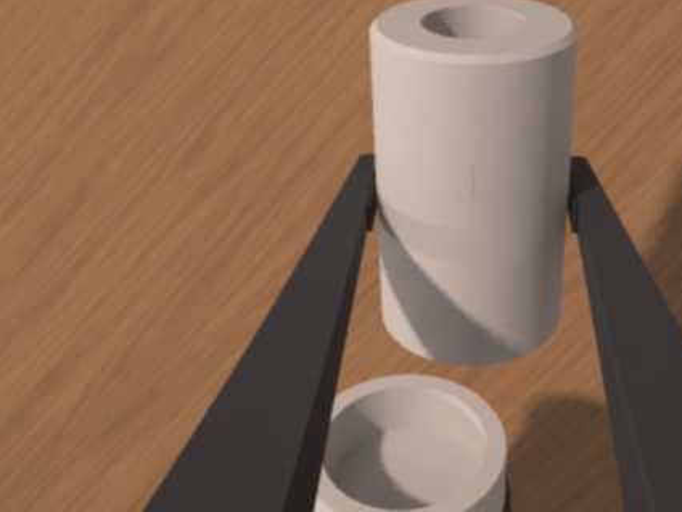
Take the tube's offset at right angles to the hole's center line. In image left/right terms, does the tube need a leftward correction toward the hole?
Yes
